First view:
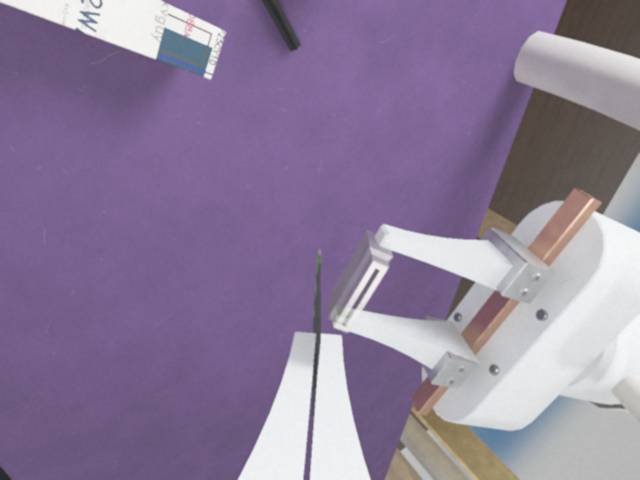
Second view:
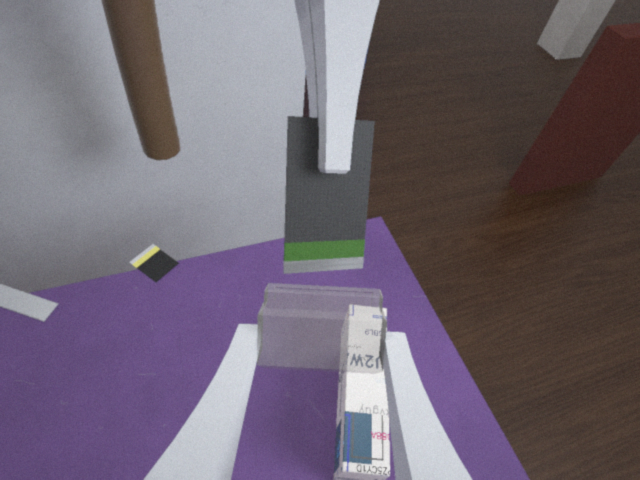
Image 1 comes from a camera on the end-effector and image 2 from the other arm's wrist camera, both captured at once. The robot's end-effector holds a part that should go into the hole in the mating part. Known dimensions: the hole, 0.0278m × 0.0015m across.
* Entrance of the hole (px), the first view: (359, 299)
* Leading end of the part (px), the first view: (316, 282)
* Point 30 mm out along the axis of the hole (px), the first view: (364, 354)
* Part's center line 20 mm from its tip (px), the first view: (316, 315)
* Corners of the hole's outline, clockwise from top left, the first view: (375, 268), (379, 270), (344, 326), (341, 325)
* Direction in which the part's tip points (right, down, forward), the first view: [-0.01, -0.45, 0.89]
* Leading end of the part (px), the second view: (324, 270)
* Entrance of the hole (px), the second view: (323, 289)
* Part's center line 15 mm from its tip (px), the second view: (326, 225)
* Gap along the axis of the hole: 0.4 mm
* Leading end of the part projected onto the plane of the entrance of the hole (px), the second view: (324, 271)
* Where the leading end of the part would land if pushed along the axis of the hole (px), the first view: (316, 281)
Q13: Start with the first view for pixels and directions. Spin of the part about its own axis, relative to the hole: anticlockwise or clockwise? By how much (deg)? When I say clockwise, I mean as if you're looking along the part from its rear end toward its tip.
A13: 21° anticlockwise
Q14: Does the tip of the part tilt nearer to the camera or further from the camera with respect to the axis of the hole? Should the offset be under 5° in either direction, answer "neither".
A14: neither
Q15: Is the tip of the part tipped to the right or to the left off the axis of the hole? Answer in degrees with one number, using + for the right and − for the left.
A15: -3
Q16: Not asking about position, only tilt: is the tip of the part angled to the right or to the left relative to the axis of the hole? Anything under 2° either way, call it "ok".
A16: Left
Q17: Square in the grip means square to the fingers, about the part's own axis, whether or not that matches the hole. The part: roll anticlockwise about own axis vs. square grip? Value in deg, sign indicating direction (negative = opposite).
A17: 0
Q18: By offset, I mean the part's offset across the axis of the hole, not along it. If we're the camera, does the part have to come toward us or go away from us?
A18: away from us
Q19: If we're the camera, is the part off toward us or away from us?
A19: toward us
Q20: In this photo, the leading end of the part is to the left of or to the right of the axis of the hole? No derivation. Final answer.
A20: Left
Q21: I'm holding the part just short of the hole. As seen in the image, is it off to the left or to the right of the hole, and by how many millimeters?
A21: To the left, 15.8 mm
